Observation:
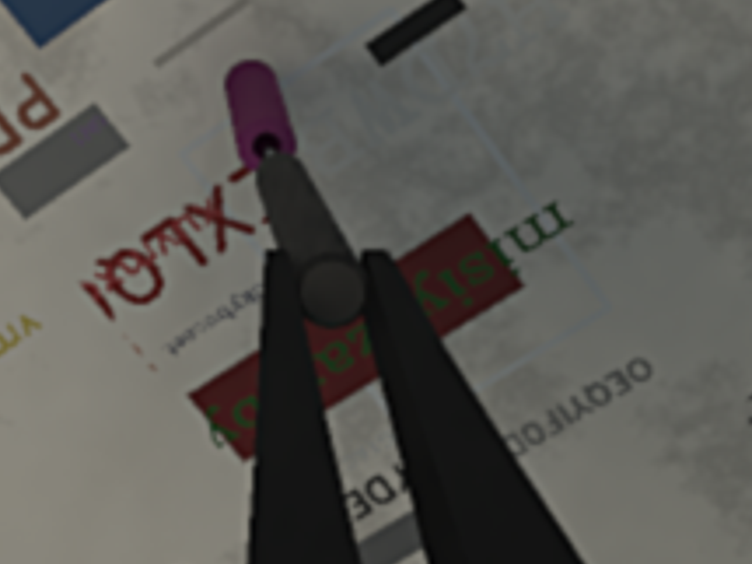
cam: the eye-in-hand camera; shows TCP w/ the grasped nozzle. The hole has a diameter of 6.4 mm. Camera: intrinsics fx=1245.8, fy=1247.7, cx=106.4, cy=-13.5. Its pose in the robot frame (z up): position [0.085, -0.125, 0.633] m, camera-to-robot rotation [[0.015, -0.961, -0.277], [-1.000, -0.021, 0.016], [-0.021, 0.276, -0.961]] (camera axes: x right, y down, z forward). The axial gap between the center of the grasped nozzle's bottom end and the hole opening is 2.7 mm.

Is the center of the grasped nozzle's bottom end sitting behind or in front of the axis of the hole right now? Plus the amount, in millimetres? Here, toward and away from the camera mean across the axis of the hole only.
Behind, 0.2 mm

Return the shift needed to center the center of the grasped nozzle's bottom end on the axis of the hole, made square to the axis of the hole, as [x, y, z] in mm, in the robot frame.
[0.1, 0.2, 0.0]

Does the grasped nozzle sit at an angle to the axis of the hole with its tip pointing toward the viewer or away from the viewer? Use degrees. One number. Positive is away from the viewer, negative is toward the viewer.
+14

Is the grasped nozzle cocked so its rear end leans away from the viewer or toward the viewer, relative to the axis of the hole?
Toward

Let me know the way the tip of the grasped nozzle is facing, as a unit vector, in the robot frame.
[-0.24, -0.04, -0.97]

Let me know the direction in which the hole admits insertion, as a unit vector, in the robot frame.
[0.00, 0.00, -1.00]

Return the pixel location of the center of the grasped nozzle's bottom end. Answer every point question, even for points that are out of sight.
[269, 151]

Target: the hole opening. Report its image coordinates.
[266, 146]

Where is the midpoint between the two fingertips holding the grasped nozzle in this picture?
[322, 269]

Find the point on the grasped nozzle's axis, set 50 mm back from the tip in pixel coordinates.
[291, 201]

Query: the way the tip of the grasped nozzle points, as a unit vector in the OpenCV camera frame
[0.05, -0.04, 1.00]

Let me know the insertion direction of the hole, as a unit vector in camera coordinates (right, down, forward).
[0.02, -0.28, 0.96]

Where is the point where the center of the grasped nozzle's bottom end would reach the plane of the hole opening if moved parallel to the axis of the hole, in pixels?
[267, 146]
